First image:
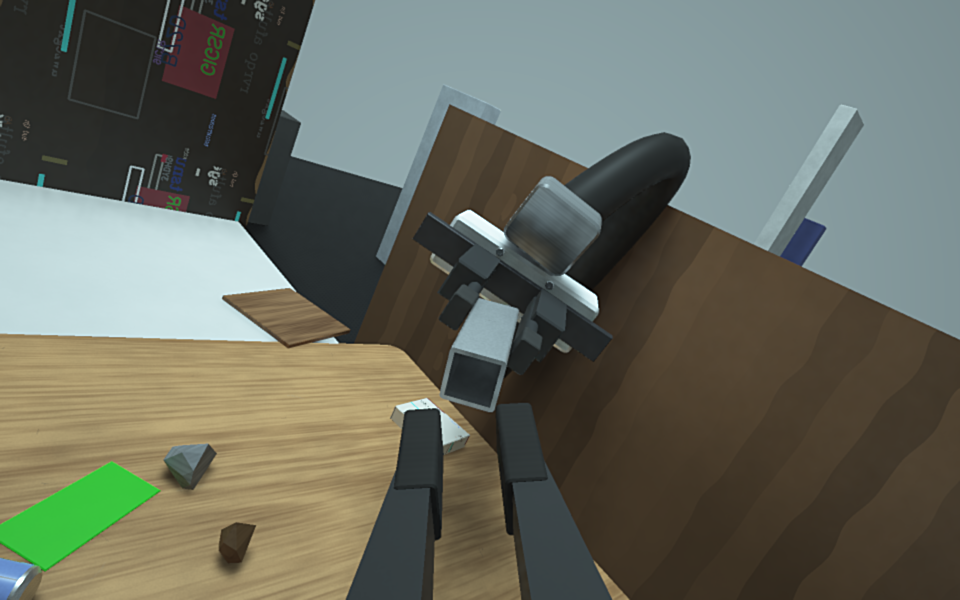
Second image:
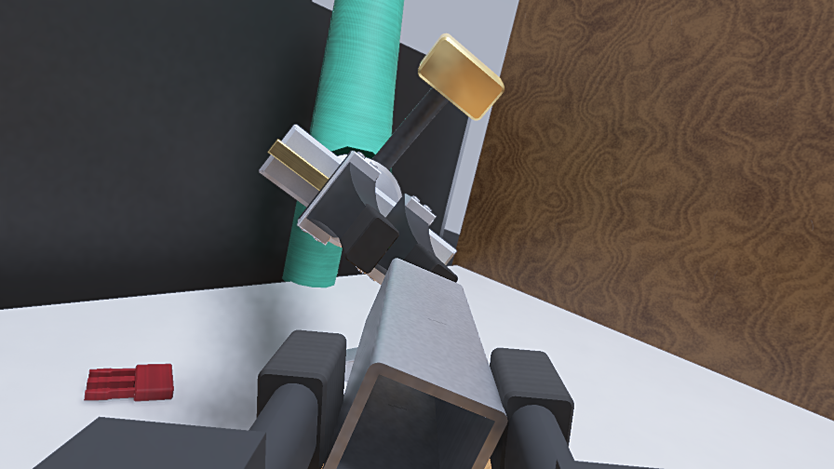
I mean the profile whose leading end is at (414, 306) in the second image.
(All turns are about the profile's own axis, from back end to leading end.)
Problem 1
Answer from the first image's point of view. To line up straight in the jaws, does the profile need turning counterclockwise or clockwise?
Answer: Clockwise
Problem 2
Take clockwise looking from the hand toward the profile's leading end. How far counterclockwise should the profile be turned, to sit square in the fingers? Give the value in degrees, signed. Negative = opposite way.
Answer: +19
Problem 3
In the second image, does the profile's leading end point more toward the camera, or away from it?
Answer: Away
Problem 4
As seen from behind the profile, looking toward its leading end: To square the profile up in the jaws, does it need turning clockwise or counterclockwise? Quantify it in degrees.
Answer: Counterclockwise, 19°
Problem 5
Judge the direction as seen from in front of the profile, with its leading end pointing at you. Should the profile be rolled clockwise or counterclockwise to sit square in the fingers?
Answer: Clockwise
